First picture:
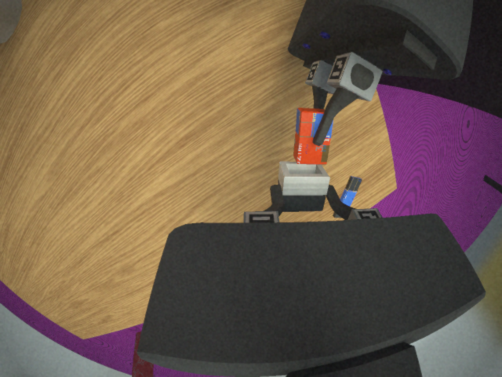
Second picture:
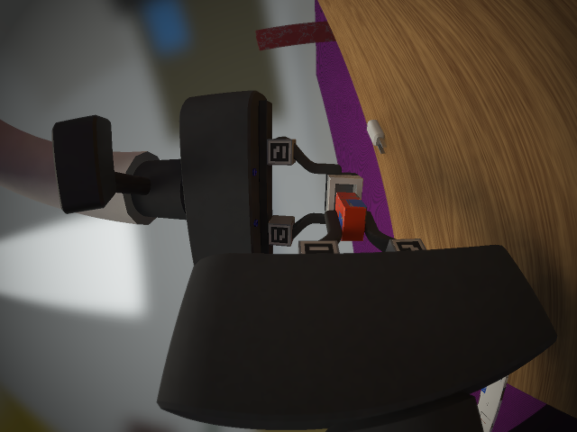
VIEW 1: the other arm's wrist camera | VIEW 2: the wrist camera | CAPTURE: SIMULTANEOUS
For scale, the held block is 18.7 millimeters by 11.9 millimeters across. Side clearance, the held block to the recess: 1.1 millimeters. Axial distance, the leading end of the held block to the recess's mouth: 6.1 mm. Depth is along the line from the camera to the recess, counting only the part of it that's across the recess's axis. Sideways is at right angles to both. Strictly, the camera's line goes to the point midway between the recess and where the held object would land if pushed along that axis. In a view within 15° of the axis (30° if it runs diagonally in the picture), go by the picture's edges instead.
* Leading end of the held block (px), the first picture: (309, 160)
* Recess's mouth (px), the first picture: (303, 168)
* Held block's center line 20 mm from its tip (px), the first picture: (313, 129)
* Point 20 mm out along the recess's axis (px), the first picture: (307, 138)
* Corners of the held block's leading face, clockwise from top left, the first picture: (294, 157), (320, 157), (325, 164), (297, 164)
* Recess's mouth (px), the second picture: (345, 200)
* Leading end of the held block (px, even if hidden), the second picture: (344, 206)
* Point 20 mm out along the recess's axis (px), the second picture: (350, 209)
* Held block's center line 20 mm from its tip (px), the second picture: (350, 217)
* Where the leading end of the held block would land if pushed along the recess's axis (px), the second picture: (343, 203)
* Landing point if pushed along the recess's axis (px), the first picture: (308, 169)

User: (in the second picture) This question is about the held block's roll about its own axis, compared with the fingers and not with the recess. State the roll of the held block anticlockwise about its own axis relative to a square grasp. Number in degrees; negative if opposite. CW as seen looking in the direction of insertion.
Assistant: 0

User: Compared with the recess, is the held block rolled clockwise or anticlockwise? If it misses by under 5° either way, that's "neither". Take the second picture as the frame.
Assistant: neither

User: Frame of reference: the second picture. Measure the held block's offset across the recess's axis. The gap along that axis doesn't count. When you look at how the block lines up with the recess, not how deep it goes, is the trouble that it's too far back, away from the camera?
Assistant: Yes

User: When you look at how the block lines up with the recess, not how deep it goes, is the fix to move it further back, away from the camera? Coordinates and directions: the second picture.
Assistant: No

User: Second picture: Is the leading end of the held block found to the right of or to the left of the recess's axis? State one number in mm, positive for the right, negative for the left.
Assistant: -2

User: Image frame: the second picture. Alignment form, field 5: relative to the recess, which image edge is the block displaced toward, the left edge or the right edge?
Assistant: Left edge

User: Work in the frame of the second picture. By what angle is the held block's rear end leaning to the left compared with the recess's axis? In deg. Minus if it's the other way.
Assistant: 0
